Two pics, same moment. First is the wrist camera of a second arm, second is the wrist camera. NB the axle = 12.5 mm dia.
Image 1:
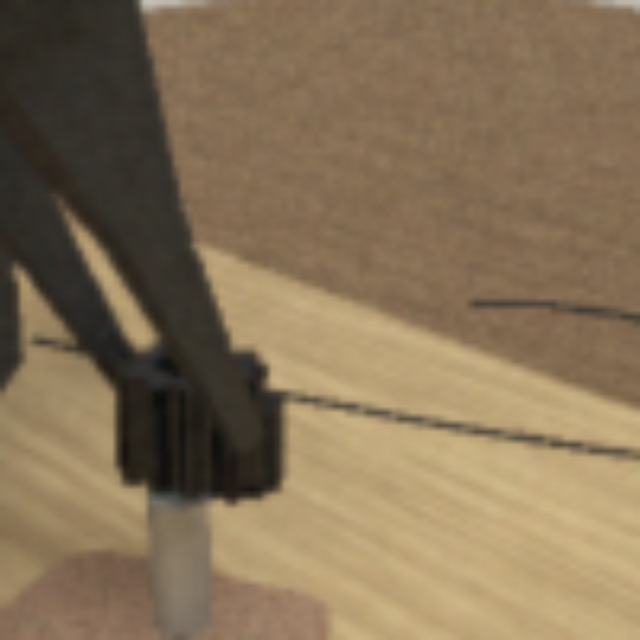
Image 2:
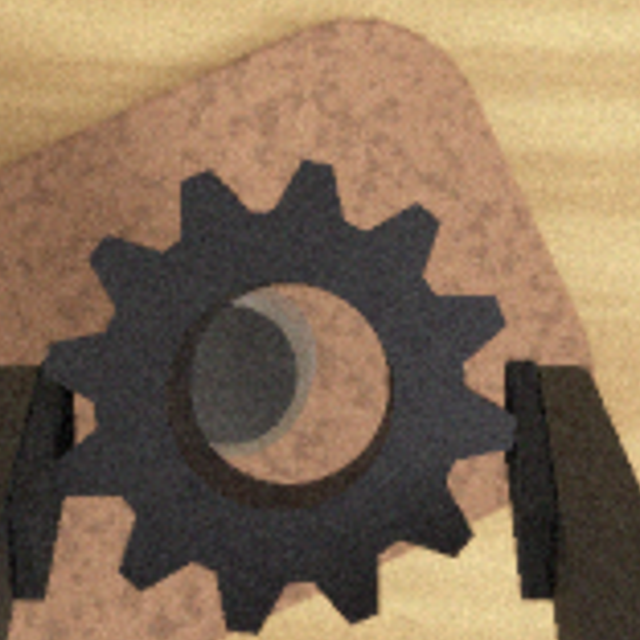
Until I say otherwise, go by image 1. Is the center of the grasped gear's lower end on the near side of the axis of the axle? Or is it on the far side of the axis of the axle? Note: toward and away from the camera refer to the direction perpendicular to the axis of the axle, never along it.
near side
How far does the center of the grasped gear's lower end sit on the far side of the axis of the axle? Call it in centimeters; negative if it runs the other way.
-0.4
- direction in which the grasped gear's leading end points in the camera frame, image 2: [0.00, 0.07, 1.00]
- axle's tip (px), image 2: (227, 374)
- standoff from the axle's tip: 0.7 cm
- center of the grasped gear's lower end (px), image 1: (191, 468)
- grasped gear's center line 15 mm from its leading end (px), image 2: (283, 391)
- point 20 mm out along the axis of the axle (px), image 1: (175, 399)
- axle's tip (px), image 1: (178, 490)
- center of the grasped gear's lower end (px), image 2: (289, 383)
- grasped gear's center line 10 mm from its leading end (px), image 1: (190, 421)
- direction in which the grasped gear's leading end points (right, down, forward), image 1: [-0.02, 0.88, 0.47]
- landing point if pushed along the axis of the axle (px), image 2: (291, 377)
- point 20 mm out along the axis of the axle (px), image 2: (210, 391)
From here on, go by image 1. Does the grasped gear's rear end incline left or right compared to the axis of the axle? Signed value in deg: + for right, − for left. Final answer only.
1
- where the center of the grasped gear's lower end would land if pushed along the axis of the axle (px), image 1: (192, 498)
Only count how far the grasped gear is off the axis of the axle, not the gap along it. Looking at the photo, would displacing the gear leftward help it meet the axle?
Yes
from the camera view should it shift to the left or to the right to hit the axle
to the left
